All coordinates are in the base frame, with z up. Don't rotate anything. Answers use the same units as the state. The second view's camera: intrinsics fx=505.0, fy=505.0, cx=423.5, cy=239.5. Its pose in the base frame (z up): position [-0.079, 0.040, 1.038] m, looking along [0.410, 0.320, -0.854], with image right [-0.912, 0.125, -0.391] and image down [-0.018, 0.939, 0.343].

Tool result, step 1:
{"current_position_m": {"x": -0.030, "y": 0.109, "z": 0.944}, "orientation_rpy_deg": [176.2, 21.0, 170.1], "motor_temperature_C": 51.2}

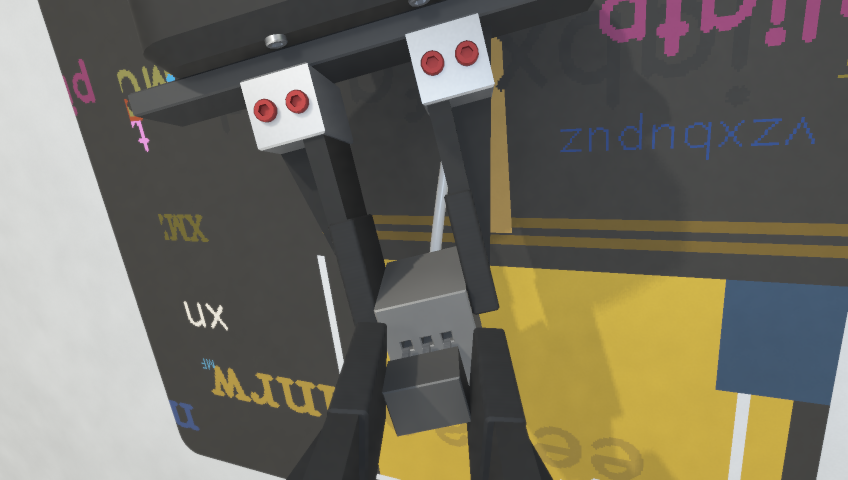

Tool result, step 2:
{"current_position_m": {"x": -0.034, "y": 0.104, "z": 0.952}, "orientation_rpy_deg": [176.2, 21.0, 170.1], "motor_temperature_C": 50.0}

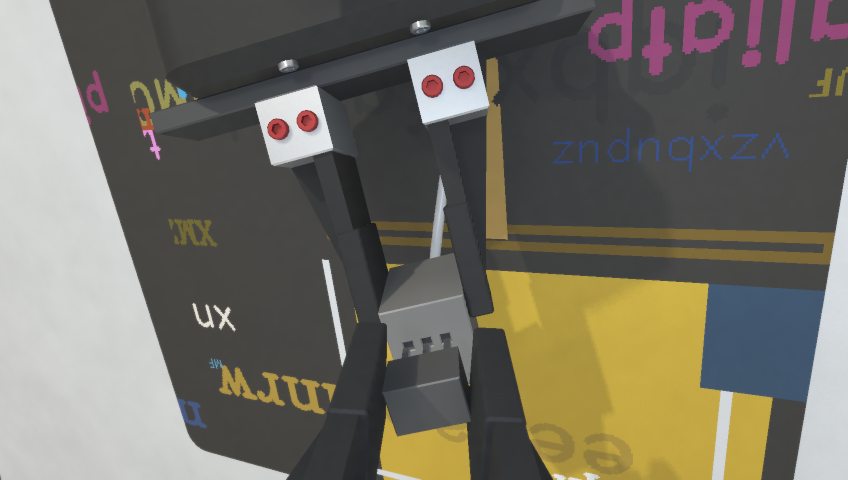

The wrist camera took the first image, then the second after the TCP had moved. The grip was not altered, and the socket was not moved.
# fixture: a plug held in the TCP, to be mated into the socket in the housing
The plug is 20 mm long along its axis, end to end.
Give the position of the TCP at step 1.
{"x": -0.030, "y": 0.109, "z": 0.944}
